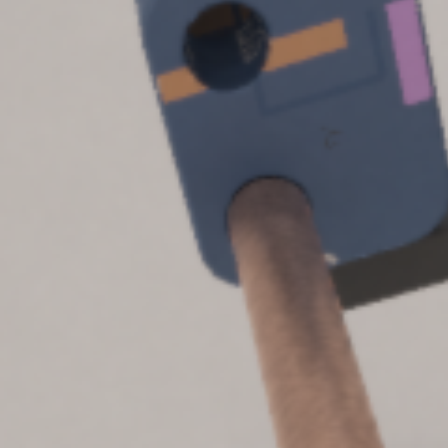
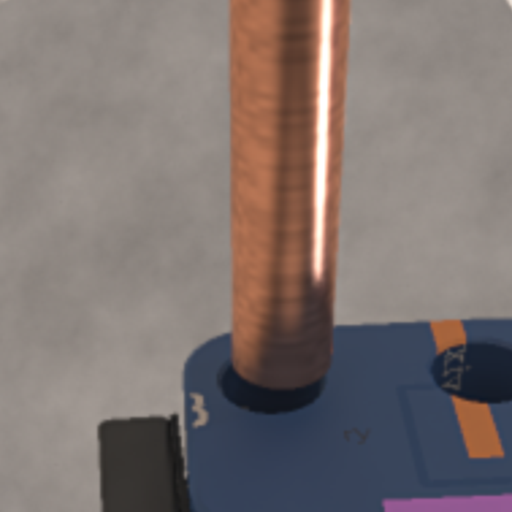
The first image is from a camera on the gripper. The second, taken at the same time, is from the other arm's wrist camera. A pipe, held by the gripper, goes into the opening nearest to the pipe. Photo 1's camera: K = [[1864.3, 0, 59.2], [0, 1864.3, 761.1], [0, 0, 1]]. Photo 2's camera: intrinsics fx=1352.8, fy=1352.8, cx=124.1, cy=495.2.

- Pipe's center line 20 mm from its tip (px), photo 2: [285, 204]
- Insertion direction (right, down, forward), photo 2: [0.06, 0.73, 0.68]
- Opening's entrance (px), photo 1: [268, 217]
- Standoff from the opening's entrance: 2.9 mm

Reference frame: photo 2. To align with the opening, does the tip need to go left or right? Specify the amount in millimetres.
1.2 mm left

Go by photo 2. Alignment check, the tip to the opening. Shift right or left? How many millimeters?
1.2 mm left
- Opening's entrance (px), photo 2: [271, 379]
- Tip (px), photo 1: [268, 218]
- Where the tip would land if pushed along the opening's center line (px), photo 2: [281, 378]
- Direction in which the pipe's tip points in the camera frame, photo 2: [0.06, 0.74, 0.67]
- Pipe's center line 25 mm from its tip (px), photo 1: [289, 294]
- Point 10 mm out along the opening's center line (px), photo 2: [272, 307]
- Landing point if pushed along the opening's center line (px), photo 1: [266, 210]
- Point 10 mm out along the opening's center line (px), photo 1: [276, 246]
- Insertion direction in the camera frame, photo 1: [-0.02, -0.62, 0.79]

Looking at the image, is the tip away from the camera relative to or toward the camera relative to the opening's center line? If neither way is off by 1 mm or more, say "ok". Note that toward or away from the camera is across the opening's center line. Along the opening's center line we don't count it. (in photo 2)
ok
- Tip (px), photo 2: [281, 358]

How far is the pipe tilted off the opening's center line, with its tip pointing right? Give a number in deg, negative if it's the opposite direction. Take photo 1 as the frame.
0.2
